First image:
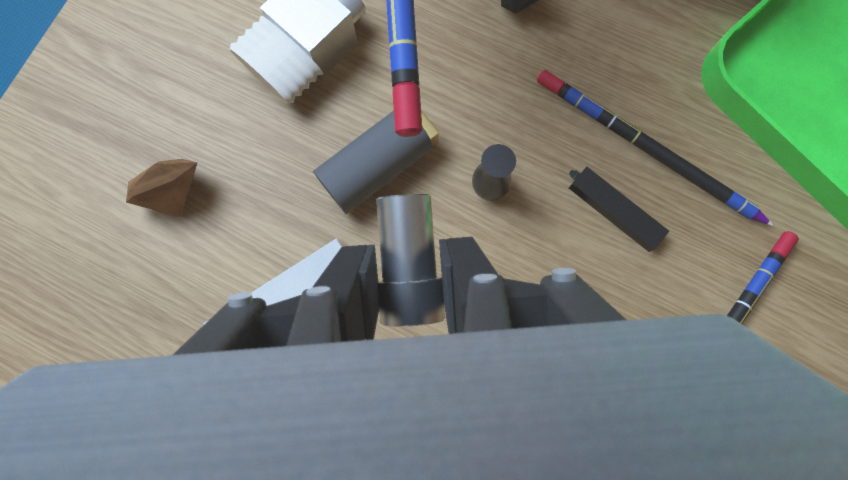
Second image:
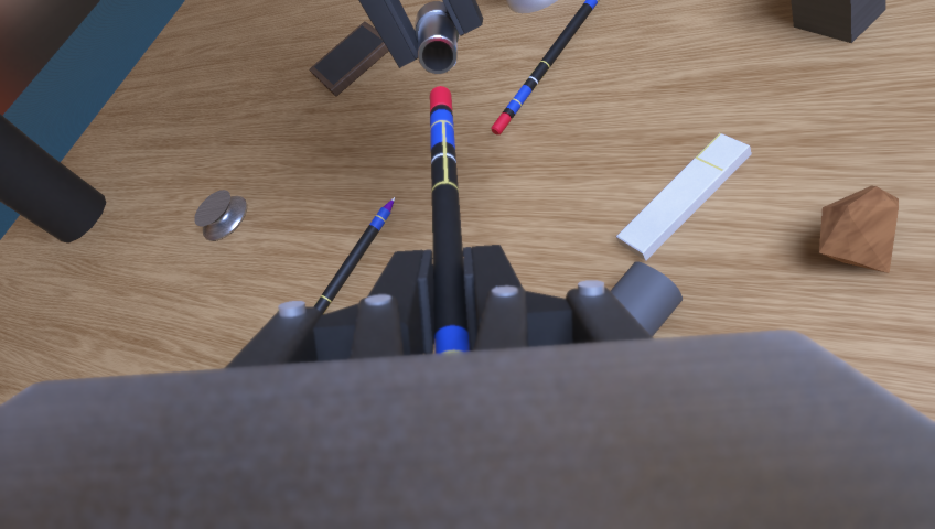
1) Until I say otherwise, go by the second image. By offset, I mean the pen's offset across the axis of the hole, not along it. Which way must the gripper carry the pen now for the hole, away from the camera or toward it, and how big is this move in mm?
Toward the camera, 7.2 mm.

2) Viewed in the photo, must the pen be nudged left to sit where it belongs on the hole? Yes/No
Yes

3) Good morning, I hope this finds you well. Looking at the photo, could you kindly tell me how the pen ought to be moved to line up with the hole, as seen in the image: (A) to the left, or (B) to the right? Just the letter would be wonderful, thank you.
A

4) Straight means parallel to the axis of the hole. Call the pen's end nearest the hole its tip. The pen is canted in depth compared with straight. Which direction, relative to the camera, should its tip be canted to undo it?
Away from the camera

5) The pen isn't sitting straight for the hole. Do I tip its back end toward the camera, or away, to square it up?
Toward

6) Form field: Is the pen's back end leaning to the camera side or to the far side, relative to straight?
The back end leans 1.8° to the far side.
